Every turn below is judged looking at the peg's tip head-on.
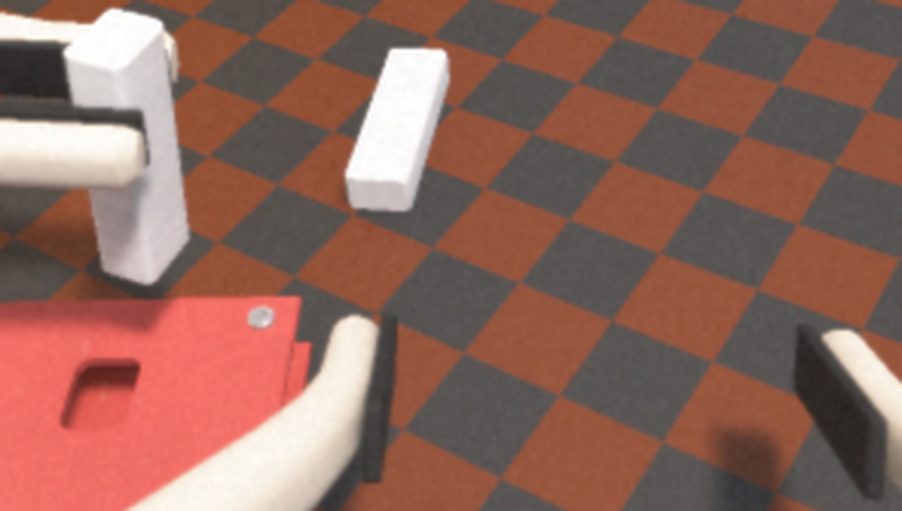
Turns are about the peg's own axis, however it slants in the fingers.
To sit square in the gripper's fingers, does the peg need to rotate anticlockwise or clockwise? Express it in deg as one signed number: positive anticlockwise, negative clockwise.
-18
